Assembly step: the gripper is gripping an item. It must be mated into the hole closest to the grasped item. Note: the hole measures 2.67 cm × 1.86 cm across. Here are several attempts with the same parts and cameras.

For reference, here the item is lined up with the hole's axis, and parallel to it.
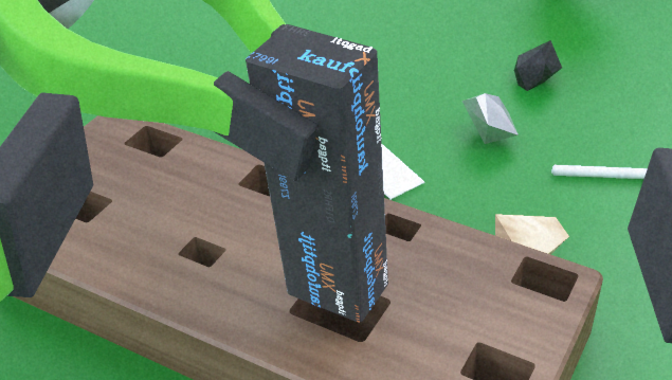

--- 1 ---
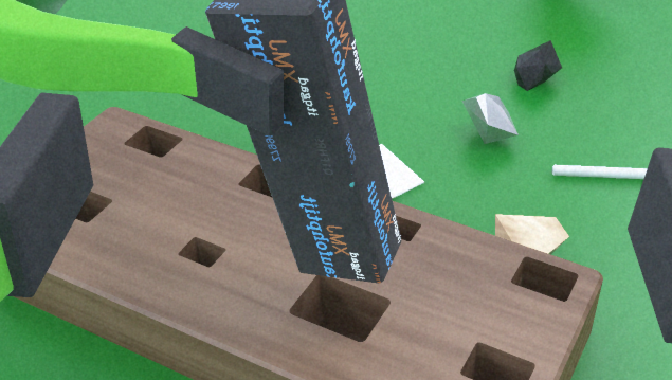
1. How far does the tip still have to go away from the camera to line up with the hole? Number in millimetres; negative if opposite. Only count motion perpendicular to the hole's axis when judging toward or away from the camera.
2.9
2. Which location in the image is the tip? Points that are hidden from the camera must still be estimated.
(351, 257)

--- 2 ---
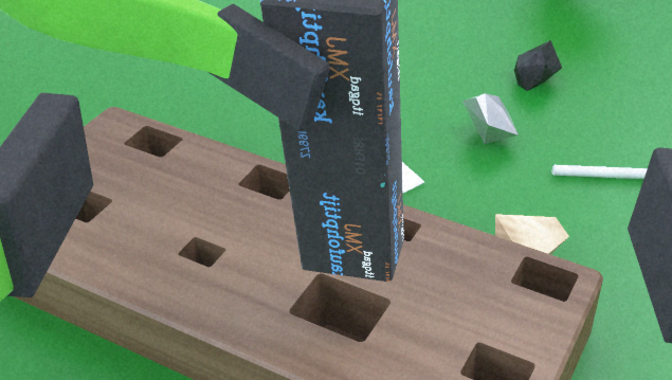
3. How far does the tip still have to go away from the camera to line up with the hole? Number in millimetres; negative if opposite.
4.0
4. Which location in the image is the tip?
(353, 255)

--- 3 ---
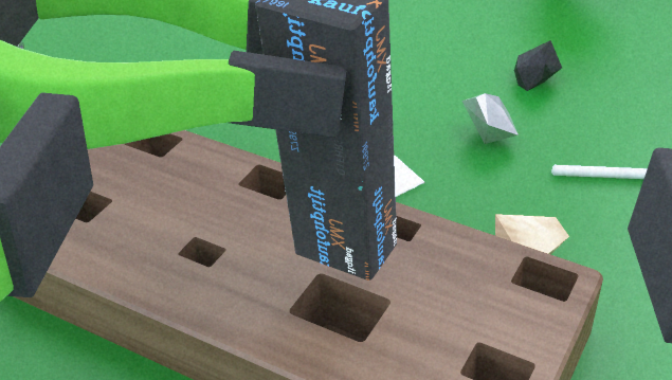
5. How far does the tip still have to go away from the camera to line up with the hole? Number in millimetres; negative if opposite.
-6.2
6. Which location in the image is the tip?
(346, 249)

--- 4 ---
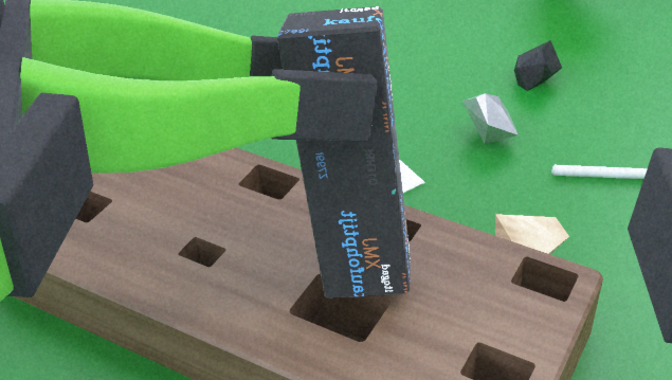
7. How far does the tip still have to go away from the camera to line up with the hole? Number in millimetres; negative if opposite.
-5.6
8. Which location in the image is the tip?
(368, 280)

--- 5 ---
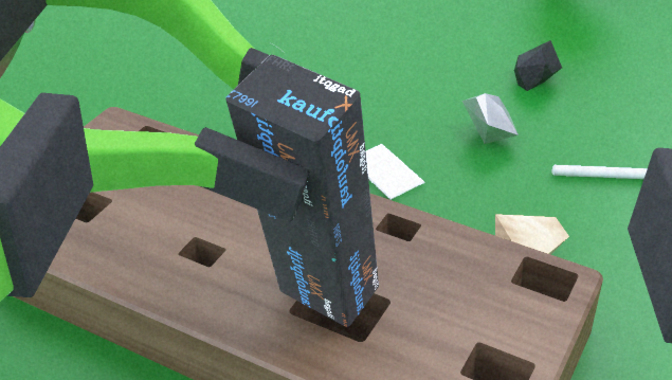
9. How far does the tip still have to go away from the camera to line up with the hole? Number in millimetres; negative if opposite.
-3.6
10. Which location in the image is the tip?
(329, 288)

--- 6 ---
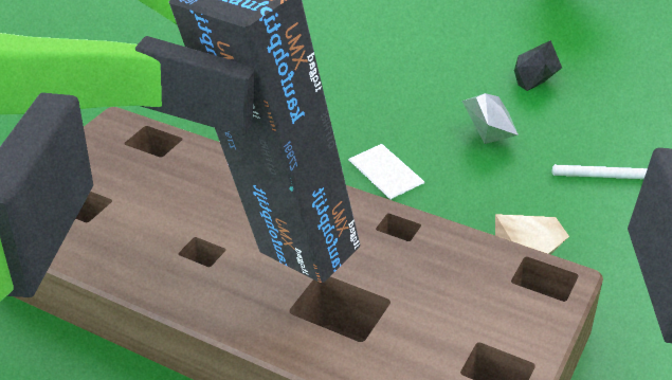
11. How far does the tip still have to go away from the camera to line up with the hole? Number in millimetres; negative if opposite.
-5.3
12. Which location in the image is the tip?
(310, 249)

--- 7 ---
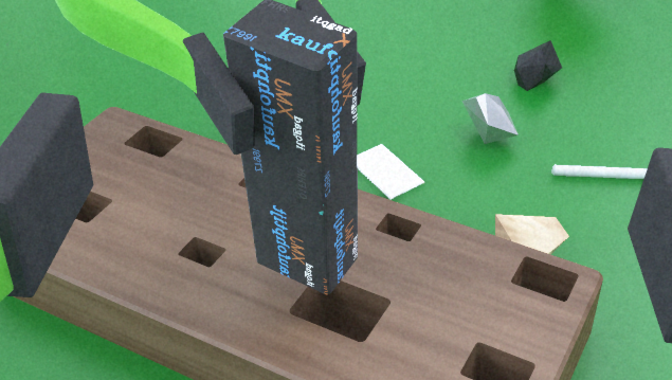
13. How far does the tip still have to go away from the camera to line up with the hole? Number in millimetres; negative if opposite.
-9.1
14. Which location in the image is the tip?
(307, 260)
